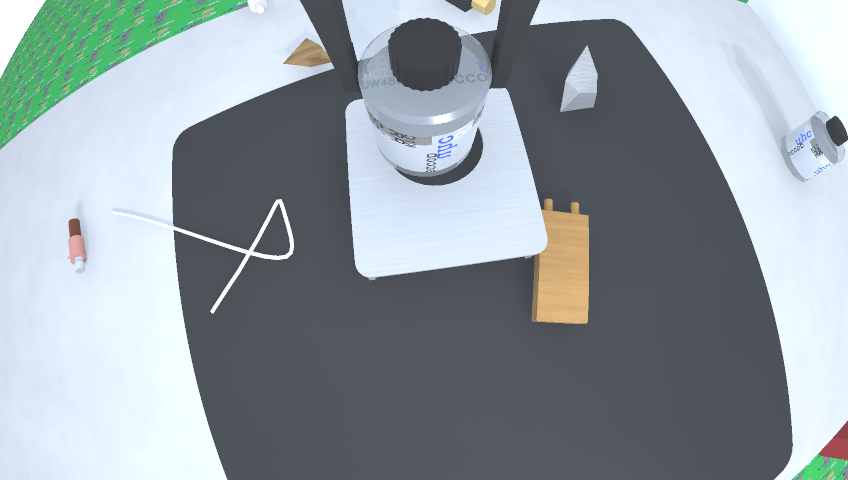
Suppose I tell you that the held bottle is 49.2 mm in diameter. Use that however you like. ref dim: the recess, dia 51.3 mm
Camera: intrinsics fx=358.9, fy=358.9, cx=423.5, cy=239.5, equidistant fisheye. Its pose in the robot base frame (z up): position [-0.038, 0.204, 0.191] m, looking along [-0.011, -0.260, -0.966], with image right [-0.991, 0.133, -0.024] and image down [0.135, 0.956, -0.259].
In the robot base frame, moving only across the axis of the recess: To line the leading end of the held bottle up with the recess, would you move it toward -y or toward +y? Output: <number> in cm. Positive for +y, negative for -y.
0.08
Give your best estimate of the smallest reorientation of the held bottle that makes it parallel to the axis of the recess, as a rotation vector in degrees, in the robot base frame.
[6, 1, 0]
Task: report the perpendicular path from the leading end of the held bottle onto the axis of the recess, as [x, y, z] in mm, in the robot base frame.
[-4.8, 0.8, 0.0]
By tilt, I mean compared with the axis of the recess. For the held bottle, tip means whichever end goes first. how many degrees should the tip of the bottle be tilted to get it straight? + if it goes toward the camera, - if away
+6°
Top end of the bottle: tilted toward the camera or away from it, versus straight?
Toward
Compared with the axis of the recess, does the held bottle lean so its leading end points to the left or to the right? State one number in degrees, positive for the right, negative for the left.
-1
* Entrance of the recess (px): (434, 141)
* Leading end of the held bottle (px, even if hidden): (424, 132)
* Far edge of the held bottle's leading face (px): (424, 94)
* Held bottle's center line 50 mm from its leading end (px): (424, 74)
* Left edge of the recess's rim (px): (385, 142)
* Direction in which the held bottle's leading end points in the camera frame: [0.00, 0.16, 0.99]
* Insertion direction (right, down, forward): [0.02, 0.26, 0.97]
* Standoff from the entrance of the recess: 0.85 cm
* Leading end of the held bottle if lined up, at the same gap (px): (434, 132)
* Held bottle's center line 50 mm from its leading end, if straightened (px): (421, 64)
